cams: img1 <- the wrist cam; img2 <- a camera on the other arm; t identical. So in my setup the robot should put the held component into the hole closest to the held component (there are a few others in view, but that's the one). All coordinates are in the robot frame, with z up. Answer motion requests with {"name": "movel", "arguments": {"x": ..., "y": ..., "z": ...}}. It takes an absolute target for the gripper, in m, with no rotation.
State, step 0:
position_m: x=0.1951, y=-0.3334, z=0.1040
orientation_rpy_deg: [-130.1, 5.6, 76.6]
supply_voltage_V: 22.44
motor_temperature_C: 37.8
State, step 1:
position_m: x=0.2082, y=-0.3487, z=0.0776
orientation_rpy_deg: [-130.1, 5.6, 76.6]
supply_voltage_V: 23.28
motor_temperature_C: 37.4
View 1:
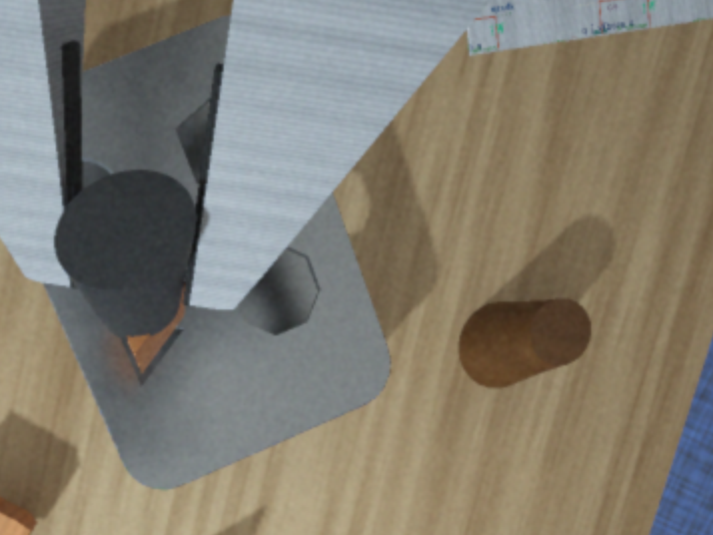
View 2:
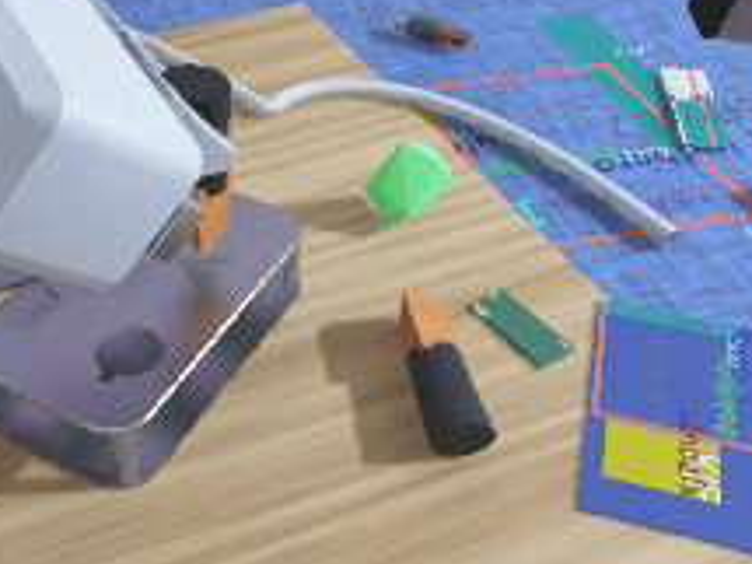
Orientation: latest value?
[-130.1, 5.6, 76.6]
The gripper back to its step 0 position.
{"name": "movel", "arguments": {"x": 0.1951, "y": -0.3334, "z": 0.1040}}
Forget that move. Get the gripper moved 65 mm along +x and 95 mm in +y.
{"name": "movel", "arguments": {"x": 0.2732, "y": -0.2537, "z": 0.0776}}
